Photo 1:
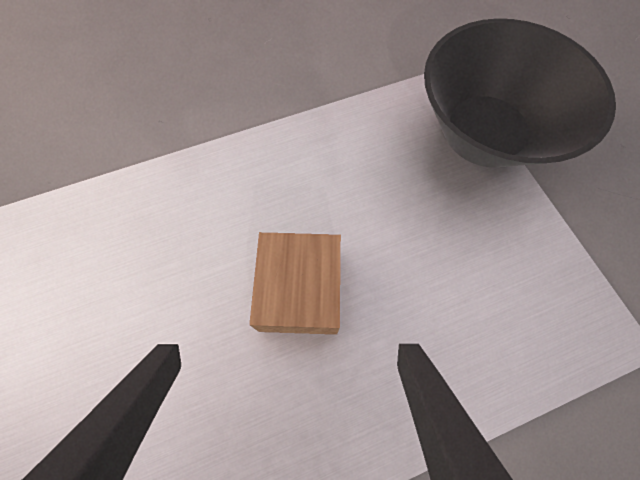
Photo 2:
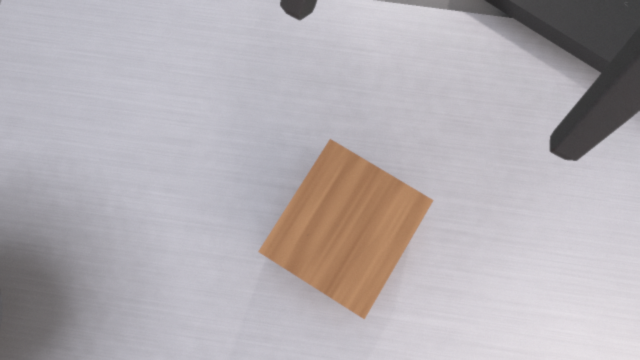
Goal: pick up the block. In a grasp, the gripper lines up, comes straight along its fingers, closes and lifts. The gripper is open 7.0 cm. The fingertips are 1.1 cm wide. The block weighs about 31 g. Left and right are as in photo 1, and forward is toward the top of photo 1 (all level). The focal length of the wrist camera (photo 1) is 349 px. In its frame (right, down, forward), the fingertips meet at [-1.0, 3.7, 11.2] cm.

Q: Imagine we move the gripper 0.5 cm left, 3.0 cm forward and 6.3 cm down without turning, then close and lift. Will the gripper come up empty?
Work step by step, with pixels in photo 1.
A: Open fingertips: [223, 300] and [357, 300]
Their height above the table: 1.0 cm
Way in: clear.
The fingers overlap it by 2.3 cm from their tips.
Width at the pads: 4.2 cm
Once gripped, the pads press on it head-on.
Weight: about 31 g
Center of mass: [298, 284]
The pads can hold that.
Answer: No.
